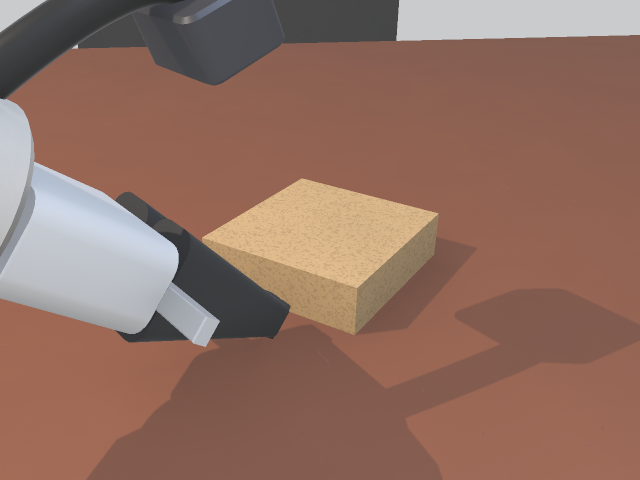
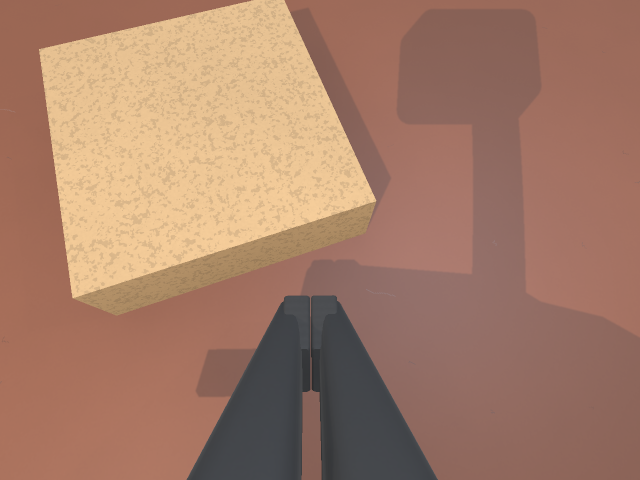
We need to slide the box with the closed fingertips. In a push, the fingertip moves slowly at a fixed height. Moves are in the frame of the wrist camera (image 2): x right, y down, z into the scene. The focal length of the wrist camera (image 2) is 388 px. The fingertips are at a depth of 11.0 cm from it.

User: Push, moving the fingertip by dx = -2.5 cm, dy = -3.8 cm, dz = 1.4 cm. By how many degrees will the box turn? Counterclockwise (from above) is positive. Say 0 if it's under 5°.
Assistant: 0

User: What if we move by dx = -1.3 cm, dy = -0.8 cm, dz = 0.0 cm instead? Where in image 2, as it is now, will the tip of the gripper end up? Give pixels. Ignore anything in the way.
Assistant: (264, 288)

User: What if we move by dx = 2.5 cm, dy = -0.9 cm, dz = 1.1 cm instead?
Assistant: (392, 280)
